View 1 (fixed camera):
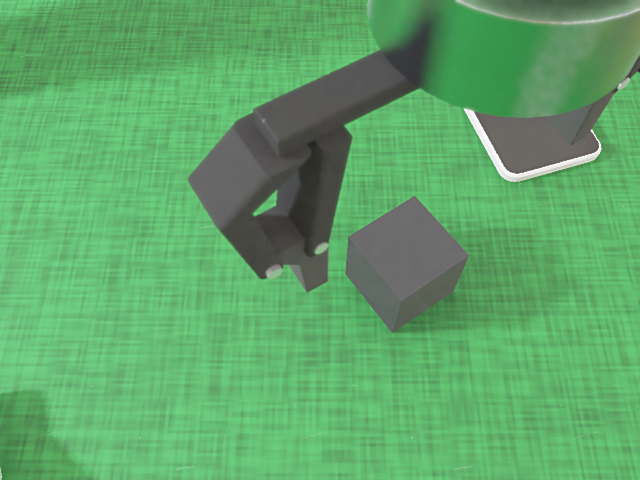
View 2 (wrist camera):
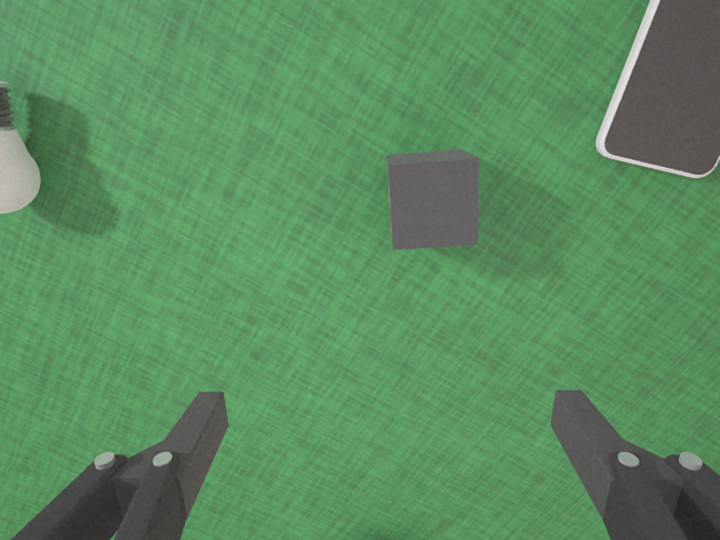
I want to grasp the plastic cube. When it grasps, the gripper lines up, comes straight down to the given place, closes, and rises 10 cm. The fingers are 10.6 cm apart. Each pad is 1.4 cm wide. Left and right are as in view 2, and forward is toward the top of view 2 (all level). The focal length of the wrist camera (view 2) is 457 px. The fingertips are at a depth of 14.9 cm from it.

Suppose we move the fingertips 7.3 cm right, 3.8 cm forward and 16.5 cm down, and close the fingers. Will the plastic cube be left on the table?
Yes

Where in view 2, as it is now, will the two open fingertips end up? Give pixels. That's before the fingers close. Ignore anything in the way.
(412, 195) and (582, 192)

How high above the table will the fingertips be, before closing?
1.2 cm

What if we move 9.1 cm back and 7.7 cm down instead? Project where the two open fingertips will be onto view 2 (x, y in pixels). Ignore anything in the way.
(284, 457) and (476, 457)

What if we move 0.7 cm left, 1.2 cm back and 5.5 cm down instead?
(250, 353) and (487, 351)

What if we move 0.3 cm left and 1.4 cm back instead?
(221, 443) and (537, 443)

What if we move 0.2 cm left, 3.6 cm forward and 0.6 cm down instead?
(214, 301) and (558, 297)

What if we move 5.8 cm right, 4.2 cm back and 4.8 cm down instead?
(393, 421) and (630, 420)

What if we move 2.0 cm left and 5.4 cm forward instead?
(138, 254) and (508, 249)

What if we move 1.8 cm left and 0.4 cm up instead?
(168, 417) and (501, 416)
